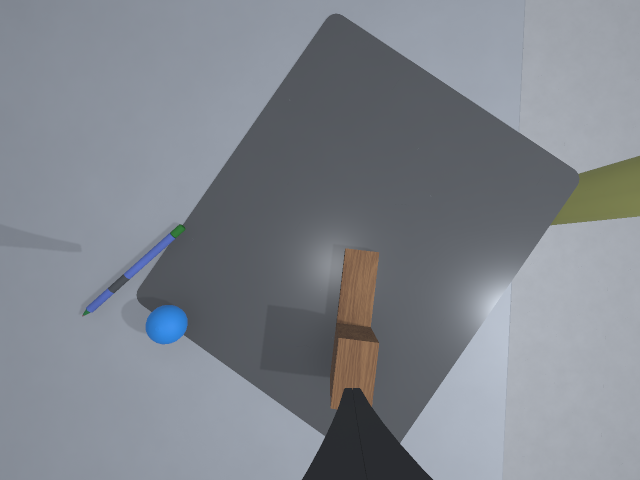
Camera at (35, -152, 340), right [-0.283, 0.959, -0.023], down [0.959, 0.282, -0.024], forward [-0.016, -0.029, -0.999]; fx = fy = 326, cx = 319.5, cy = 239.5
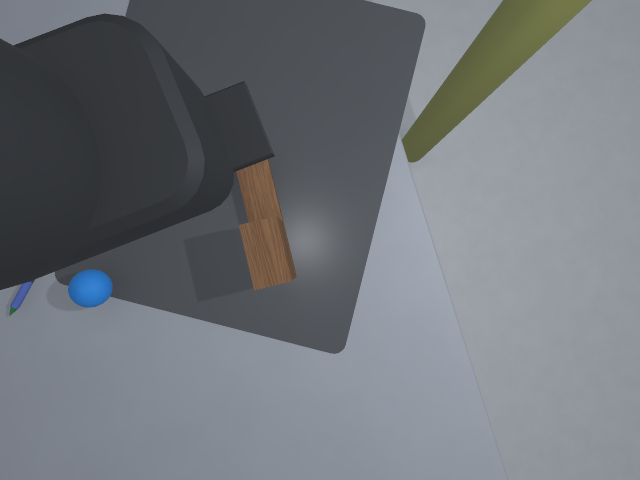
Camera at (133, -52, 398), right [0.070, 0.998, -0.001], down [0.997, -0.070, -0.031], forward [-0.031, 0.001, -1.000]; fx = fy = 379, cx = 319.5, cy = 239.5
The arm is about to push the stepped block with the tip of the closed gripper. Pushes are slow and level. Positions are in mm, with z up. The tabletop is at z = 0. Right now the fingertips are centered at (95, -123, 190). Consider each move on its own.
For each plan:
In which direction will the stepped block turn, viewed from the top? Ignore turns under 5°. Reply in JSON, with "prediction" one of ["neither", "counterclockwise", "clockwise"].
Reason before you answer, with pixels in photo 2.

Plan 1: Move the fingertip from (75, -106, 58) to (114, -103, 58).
Center of mass: (267, 239)
Path: (255, 191) to (262, 234)
The line of the push goes through the center of mass.
That leaves almost no lever to turn it.
Answer: {"prediction": "neither"}

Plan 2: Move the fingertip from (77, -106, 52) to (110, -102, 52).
Center of mass: (267, 239)
Path: (257, 195) to (263, 230)
Looking along the push, its line passes 1 mm left of the center of mass.
That leaves almost no lever to turn it.
Answer: {"prediction": "neither"}

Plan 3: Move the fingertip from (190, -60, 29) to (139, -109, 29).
Center of mass: (267, 239)
Path: (316, 311) to (262, 261)
Looking along the push, its line passes 19 mm left of the center of mass.
Pushing on the left turns it clockwise.
Answer: {"prediction": "clockwise"}
